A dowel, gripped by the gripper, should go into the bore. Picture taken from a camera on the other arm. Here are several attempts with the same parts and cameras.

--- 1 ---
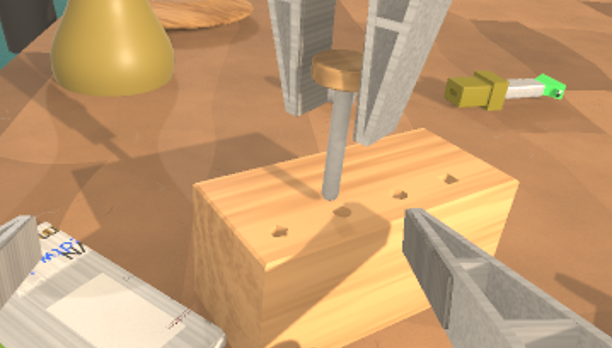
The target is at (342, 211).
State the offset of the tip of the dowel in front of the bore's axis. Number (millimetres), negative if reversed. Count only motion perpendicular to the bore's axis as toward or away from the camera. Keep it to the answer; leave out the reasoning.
-2.3

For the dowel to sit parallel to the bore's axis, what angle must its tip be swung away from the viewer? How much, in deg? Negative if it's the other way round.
0

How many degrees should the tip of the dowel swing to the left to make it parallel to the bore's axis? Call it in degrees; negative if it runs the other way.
0

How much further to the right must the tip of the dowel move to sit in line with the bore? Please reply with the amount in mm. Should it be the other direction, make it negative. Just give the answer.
3.6

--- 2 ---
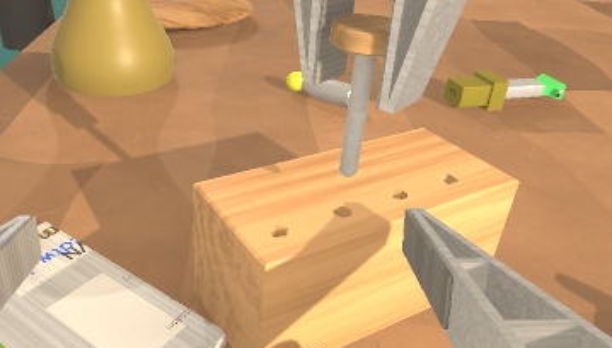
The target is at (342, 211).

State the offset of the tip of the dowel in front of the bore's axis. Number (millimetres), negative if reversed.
0.2

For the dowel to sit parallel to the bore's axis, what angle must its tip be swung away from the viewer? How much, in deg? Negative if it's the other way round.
0

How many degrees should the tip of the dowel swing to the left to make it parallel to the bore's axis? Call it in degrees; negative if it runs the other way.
0

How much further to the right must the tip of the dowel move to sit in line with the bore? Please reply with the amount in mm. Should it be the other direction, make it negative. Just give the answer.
0.1

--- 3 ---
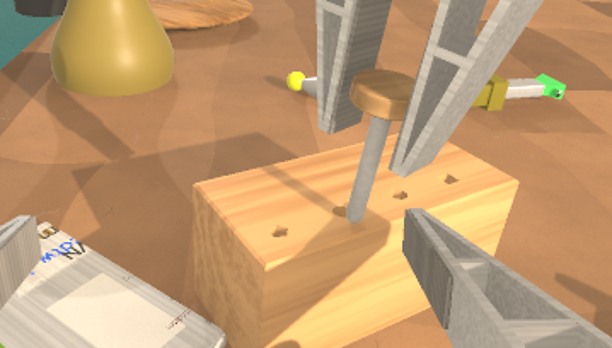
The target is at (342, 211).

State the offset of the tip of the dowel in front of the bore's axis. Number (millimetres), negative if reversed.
3.6

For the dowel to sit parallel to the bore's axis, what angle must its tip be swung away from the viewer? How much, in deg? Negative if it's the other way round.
-3

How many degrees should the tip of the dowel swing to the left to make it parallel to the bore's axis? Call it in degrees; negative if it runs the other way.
-5

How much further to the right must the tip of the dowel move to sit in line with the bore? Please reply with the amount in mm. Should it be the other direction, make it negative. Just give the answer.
-2.9

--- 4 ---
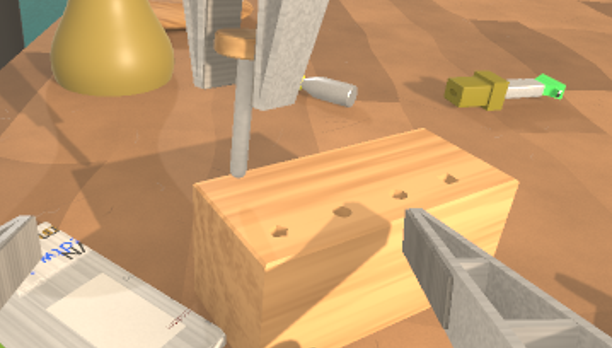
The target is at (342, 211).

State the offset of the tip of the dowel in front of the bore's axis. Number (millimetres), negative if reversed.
-5.5

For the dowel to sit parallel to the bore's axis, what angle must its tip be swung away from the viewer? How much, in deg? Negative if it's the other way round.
7

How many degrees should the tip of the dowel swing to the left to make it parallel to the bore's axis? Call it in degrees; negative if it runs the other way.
-2

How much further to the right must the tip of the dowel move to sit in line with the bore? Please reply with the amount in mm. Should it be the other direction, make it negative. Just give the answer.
27.1

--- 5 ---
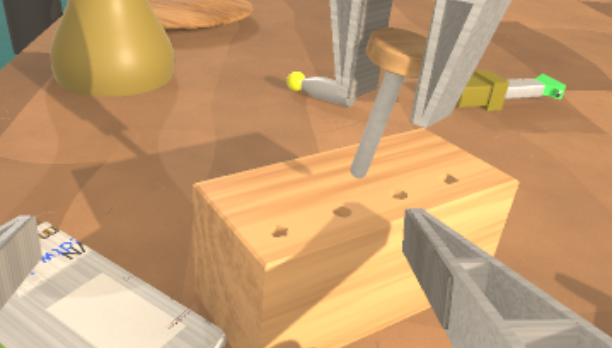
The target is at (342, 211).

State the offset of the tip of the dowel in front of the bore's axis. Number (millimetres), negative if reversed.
-6.1

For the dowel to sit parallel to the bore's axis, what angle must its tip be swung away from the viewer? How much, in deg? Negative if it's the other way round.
-5

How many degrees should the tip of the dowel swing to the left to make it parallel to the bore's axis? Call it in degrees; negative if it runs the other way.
-9

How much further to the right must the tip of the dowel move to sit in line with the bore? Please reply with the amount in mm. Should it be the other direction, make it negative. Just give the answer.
-2.1

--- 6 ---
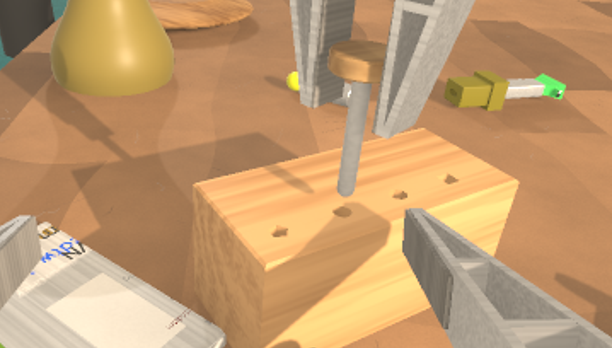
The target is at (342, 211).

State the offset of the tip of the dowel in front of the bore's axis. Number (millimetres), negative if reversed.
0.0

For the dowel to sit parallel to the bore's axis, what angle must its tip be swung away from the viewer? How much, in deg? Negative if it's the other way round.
0

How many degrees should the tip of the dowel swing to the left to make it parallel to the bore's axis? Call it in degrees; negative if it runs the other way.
0

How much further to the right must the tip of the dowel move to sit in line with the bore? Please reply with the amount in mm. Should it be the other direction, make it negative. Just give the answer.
0.0

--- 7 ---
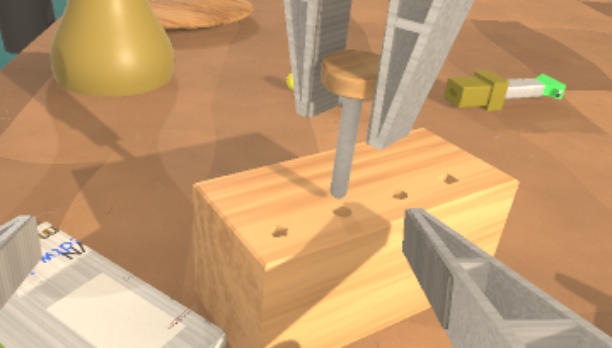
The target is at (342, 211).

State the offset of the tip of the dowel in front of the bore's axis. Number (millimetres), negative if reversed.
-3.6

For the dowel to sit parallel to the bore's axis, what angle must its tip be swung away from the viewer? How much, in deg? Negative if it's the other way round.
-6

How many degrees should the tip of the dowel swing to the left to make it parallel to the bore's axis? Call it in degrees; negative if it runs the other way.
-1

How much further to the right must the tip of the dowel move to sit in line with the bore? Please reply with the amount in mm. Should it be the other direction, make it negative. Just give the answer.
1.7

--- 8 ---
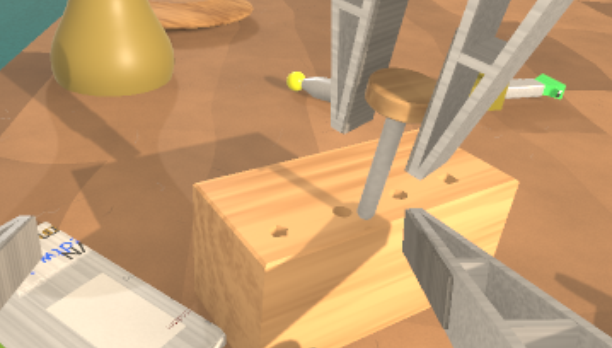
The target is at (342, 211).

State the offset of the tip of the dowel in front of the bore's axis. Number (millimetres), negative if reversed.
2.5

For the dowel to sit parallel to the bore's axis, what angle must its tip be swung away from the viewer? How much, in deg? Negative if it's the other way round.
-6

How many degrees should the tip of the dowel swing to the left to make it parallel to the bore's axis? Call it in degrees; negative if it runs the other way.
-6

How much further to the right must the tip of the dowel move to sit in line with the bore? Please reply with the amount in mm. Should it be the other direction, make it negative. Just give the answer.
-5.5
